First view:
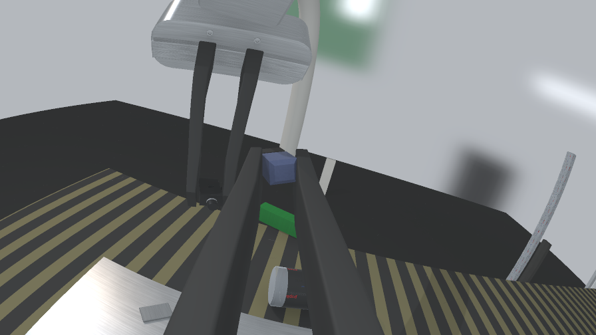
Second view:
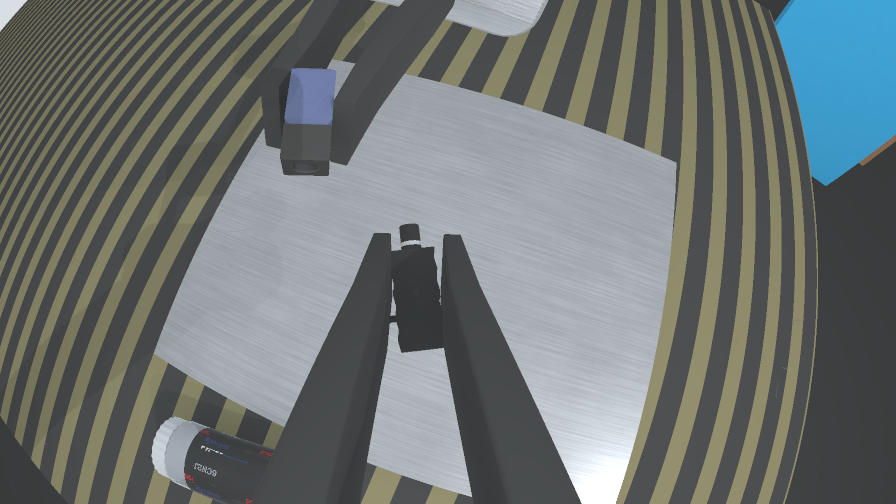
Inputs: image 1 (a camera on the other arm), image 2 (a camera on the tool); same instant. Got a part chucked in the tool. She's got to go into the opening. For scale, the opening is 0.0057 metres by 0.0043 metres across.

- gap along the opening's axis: 0.0059 m
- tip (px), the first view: (213, 207)
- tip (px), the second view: (408, 226)
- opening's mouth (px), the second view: (305, 168)
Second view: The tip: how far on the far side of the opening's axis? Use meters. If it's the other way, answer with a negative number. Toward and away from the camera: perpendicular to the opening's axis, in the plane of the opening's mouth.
+0.0236
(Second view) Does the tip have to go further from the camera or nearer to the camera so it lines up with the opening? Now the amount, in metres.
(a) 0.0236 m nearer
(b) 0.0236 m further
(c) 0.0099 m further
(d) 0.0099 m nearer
a
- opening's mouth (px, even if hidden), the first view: (268, 158)
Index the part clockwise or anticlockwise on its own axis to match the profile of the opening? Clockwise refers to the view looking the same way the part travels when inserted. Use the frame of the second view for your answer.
clockwise
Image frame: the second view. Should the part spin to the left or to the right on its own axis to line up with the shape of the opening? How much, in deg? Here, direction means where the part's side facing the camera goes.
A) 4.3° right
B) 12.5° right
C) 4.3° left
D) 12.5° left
B
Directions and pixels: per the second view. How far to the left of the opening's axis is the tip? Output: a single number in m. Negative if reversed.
-0.0243
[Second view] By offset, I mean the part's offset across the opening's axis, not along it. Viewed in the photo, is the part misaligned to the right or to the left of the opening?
Right
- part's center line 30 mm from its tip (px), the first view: (207, 183)
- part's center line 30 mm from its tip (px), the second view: (422, 340)
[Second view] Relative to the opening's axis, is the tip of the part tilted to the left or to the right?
left
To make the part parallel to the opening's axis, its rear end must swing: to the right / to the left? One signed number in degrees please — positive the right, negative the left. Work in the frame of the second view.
-3.6
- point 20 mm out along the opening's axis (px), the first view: (259, 149)
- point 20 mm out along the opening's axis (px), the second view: (301, 263)
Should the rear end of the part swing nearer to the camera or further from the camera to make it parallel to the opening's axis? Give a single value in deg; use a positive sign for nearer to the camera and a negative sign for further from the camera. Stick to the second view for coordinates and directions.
-3.8
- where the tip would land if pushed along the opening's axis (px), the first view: (213, 212)
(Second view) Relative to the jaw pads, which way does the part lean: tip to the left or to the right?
left
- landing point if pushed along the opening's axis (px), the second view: (408, 204)
